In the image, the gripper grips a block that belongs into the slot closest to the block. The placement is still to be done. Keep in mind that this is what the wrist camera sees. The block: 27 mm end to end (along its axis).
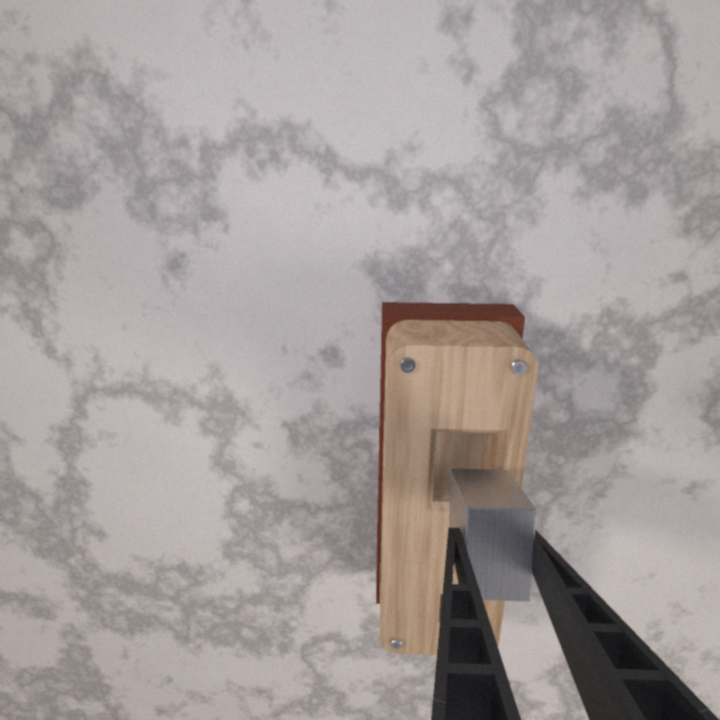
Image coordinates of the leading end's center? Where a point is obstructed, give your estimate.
(477, 507)
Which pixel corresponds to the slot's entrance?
(465, 472)
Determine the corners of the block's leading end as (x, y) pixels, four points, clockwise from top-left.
(450, 467), (507, 469), (503, 546), (447, 544)
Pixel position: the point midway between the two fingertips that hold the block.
(491, 538)
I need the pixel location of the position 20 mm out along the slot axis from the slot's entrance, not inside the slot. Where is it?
(477, 516)
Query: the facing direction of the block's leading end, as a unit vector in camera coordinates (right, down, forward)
[0.04, -0.12, 0.99]
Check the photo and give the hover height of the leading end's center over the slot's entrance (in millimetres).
10 mm
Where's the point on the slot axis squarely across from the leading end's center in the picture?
(471, 493)
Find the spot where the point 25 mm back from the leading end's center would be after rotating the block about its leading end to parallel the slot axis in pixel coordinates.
(496, 575)
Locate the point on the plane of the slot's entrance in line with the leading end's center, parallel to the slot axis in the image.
(471, 485)
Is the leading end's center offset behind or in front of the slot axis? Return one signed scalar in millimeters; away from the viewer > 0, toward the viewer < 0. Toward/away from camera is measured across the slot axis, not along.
5
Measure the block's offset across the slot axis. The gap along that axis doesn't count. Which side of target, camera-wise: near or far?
Far.
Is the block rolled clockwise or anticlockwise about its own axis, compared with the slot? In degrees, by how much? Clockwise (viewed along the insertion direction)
0°
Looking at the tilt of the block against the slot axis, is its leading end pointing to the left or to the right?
left
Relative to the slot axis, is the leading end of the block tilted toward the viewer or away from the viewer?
away
